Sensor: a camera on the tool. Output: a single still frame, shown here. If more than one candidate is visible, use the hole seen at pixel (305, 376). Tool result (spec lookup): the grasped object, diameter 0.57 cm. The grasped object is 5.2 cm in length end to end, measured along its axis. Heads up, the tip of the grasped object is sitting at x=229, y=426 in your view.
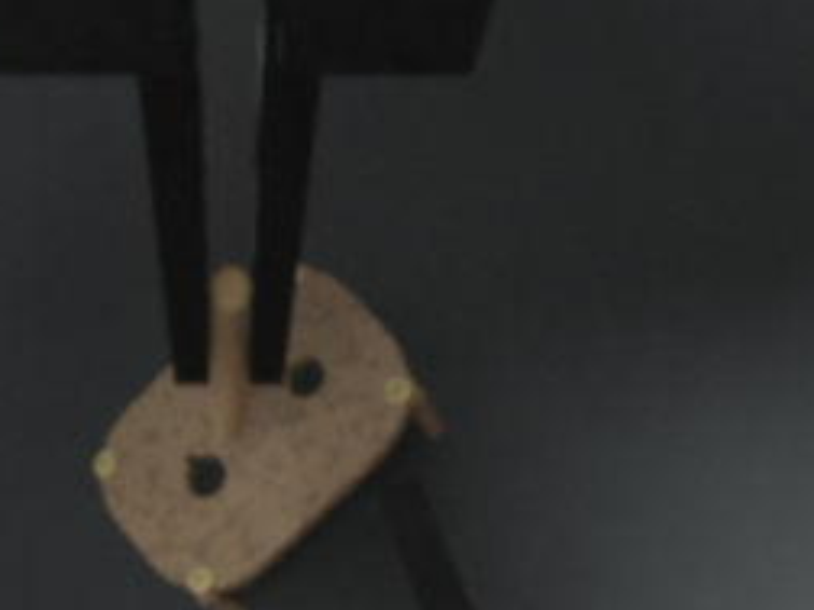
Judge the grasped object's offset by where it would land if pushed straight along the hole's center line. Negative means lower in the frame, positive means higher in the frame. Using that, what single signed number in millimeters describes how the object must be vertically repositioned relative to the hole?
+14.2 mm
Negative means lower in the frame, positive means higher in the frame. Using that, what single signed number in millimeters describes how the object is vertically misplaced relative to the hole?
-14.2 mm
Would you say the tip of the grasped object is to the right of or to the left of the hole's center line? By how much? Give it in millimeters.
7.9 mm left
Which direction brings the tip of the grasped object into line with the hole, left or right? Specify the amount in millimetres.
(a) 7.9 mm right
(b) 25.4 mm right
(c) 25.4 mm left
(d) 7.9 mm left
a
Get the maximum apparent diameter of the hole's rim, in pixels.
41
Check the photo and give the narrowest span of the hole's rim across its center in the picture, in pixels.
36
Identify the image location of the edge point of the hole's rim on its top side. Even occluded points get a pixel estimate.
x=305, y=357
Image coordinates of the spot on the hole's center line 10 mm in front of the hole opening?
x=289, y=356
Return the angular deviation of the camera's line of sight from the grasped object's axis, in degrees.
19
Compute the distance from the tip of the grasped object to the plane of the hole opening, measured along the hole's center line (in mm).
19.0
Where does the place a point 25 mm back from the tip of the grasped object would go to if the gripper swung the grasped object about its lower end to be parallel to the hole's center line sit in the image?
x=173, y=373
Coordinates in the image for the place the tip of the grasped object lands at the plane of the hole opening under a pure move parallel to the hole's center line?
x=264, y=459
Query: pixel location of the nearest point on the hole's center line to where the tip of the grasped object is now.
x=273, y=336
